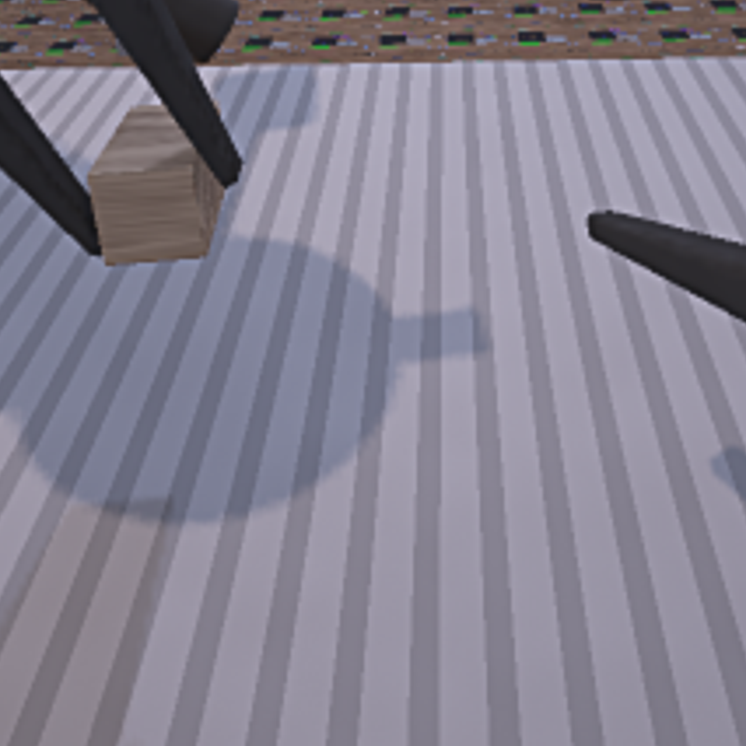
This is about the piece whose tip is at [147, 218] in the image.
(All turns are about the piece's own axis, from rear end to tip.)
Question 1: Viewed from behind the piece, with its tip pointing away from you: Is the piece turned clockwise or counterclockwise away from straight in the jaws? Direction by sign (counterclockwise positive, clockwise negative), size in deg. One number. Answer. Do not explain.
+26
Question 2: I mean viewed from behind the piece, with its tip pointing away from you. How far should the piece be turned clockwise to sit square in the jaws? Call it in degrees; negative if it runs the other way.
+26
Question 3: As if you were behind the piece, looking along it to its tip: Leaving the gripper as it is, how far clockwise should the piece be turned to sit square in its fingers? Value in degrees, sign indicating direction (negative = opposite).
+26
